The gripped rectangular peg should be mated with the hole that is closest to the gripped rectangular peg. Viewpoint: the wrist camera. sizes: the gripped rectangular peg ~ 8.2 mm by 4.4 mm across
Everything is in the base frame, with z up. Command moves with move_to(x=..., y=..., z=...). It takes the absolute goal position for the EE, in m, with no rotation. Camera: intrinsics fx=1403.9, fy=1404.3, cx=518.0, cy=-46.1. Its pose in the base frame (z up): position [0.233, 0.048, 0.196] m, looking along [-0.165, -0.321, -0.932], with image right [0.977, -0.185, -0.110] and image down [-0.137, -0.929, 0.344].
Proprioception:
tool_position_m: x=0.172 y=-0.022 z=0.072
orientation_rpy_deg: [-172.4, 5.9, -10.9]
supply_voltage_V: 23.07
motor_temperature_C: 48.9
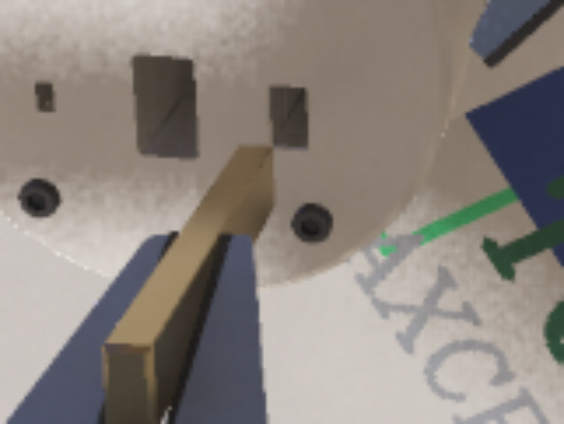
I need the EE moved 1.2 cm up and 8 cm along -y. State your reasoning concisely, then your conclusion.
Now at x=0.172 y=-0.022 z=0.072
Move by x=0.000 y=-0.080 z=0.012
x: 0.172 + 0.000 = 0.172
y: -0.022 - 0.080 = -0.102
z: 0.072 + 0.012 = 0.084
So: move_to(x=0.172, y=-0.102, z=0.084)
